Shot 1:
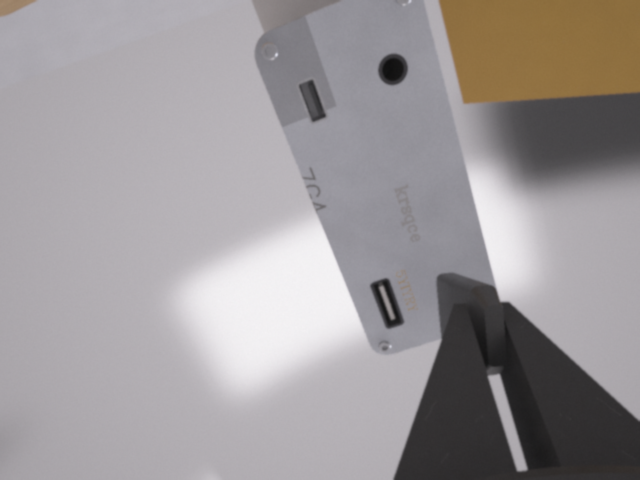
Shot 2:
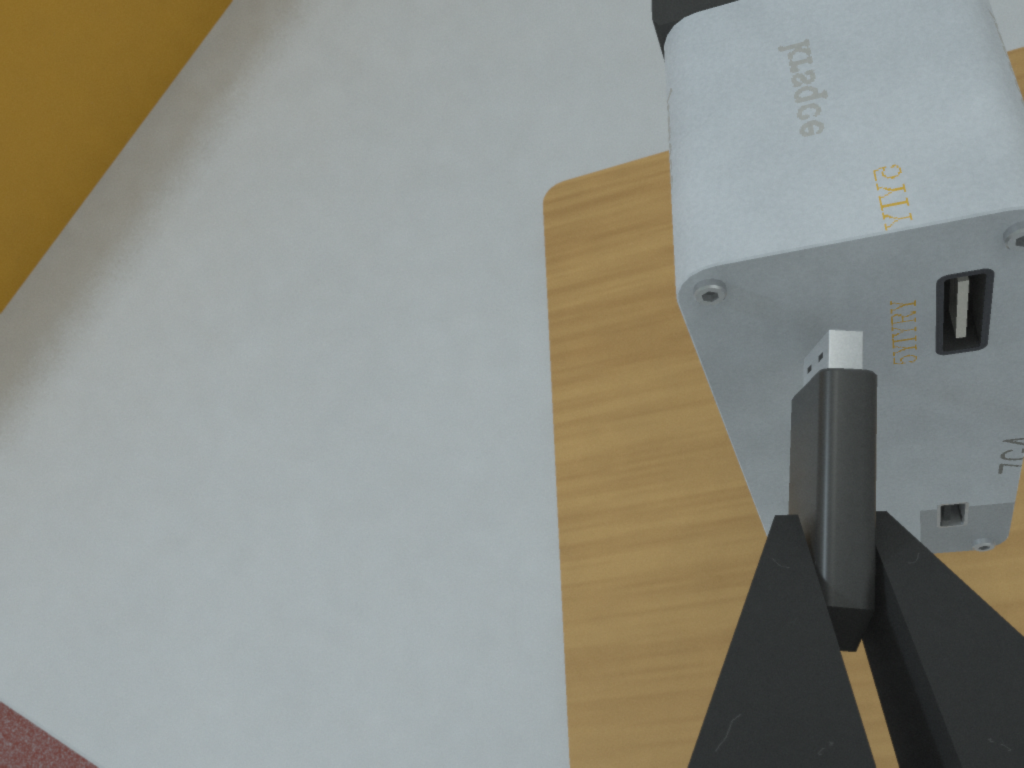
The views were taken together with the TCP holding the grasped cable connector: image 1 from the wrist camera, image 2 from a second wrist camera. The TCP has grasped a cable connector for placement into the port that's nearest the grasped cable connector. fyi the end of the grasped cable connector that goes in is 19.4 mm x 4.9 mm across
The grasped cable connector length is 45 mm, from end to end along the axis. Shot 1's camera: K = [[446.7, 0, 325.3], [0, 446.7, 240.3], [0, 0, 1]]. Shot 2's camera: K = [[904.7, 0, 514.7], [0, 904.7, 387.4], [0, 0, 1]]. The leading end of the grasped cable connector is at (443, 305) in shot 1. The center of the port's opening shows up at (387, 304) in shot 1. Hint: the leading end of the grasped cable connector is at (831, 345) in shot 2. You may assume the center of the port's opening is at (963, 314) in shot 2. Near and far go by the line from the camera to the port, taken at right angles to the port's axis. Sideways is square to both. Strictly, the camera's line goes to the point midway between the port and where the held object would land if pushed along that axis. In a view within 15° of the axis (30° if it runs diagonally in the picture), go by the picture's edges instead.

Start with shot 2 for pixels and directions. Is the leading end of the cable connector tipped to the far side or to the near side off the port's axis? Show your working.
If it were straight, the cable connector would be seen about 57° from end-on
It's seen about 76° from end-on
Its back end leans 76 - 57 = 19° to the far side, so its leading end points to the near side
Answer: near side
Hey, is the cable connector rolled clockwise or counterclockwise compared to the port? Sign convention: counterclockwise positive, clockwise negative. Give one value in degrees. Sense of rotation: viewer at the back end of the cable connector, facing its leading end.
-16
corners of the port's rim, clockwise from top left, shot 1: (372, 284), (386, 280), (402, 322), (388, 327)
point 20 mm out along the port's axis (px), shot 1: (395, 334)
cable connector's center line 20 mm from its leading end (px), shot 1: (462, 316)
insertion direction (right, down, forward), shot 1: [-0.02, -0.39, 0.92]
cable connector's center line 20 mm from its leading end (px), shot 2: (829, 473)
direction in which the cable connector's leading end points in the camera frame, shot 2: [0.08, -0.98, 0.18]
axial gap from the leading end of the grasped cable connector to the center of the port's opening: 5.1 mm
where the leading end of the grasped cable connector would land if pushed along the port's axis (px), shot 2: (827, 318)
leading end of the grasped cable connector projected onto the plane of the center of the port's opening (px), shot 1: (440, 298)
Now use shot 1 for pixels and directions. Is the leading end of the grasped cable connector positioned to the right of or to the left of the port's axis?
right
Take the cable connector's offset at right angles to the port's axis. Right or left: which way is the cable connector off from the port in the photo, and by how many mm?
Right, 19.6 mm
